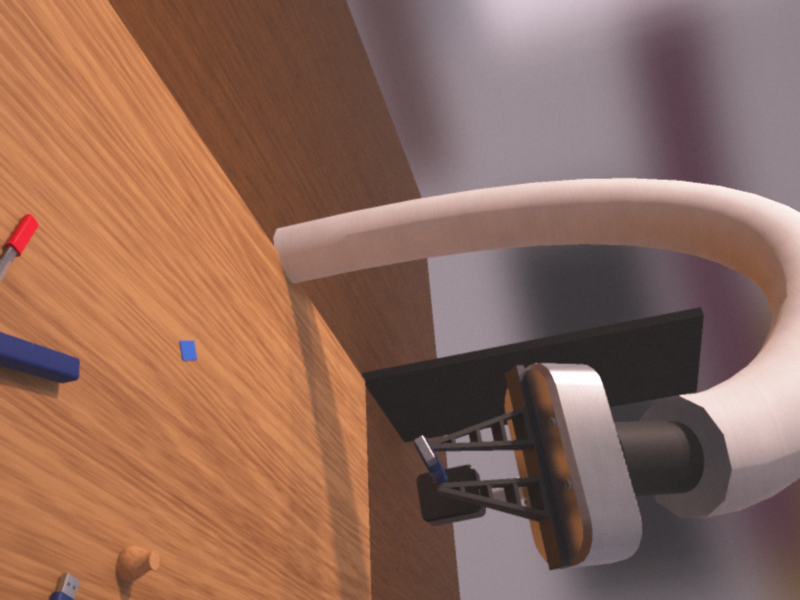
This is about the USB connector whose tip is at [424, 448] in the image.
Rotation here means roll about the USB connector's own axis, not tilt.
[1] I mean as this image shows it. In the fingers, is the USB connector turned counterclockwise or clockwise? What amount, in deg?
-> counterclockwise, 20 degrees
